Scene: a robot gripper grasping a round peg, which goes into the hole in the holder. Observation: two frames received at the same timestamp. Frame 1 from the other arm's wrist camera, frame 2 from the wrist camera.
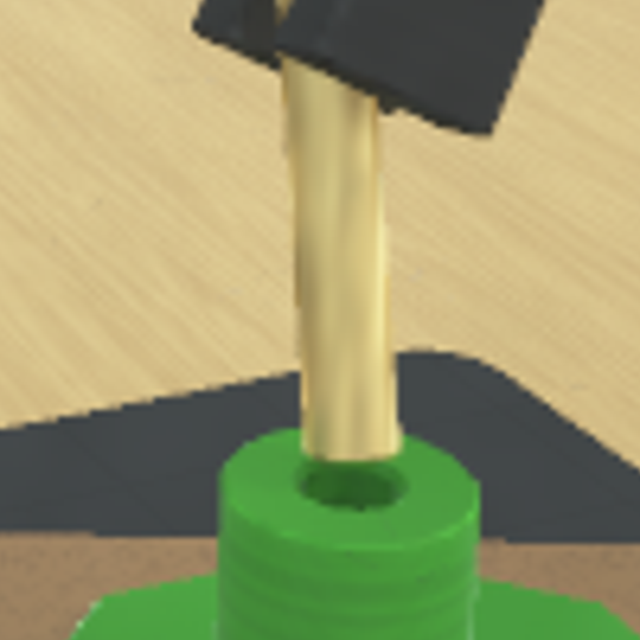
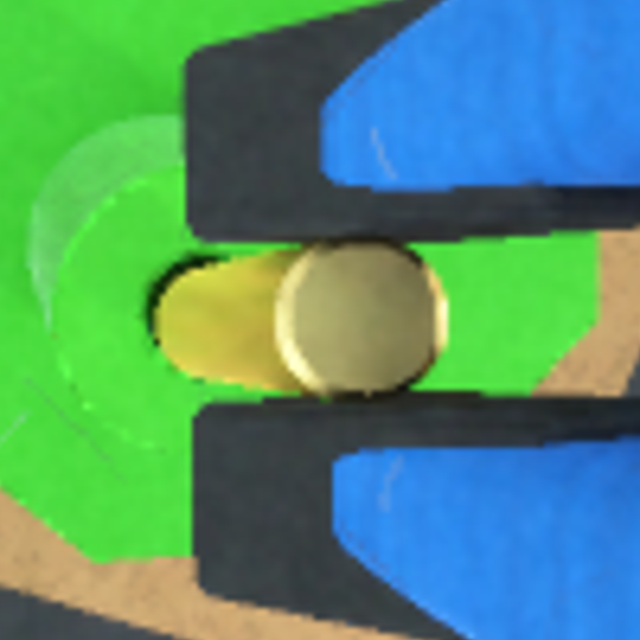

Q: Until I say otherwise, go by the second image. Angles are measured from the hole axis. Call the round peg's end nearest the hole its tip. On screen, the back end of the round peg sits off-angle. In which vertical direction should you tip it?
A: Down
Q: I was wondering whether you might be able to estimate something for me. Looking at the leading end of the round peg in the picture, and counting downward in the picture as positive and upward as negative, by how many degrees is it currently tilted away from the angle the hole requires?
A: +14.2°
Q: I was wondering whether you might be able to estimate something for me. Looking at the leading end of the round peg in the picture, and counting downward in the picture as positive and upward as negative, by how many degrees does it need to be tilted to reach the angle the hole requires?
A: -14.2°
